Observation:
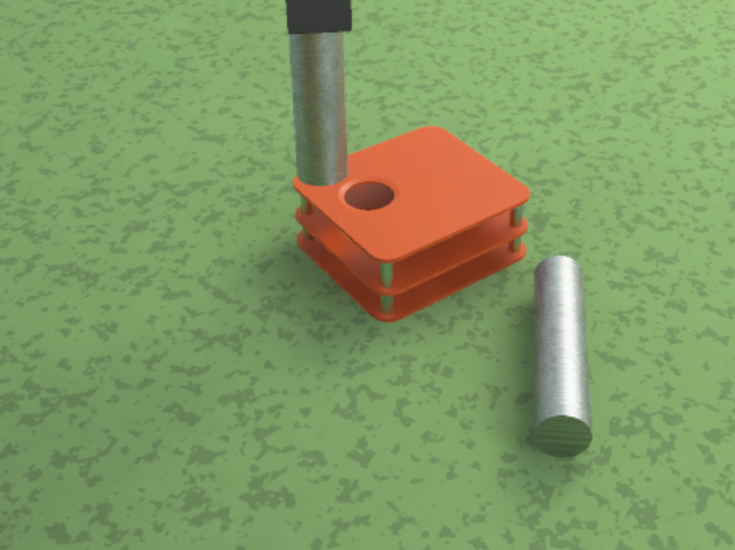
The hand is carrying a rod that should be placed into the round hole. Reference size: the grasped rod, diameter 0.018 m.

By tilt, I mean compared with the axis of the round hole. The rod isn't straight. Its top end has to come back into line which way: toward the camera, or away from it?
toward

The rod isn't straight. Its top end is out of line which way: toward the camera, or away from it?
away

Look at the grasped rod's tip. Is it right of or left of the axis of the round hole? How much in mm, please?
Left, 16.5 mm

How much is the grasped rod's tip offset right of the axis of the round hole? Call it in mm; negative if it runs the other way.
-16.5

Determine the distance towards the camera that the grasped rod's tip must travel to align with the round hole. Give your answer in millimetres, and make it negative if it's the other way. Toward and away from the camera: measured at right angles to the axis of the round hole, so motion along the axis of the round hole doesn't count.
-14.1

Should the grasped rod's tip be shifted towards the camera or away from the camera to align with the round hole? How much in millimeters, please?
Away, 14.1 mm

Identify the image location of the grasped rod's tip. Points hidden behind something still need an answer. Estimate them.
(322, 173)

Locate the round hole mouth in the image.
(369, 193)

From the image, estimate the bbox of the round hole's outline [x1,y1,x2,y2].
[343, 179, 394, 208]

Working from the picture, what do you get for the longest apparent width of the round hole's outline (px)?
51 px

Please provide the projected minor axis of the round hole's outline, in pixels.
29 px

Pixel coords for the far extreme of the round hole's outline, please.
(368, 179)

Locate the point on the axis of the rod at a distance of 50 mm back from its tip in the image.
(316, 42)

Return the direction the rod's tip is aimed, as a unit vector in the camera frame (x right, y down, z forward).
[-0.02, 0.91, 0.41]

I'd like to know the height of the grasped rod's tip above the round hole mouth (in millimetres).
19.2 mm

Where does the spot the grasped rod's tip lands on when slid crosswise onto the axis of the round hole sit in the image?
(368, 150)

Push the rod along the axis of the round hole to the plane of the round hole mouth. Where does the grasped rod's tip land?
(325, 218)

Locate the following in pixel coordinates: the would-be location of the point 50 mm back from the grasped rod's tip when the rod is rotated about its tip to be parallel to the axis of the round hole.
(317, 48)

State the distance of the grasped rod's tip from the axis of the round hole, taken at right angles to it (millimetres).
21.7 mm
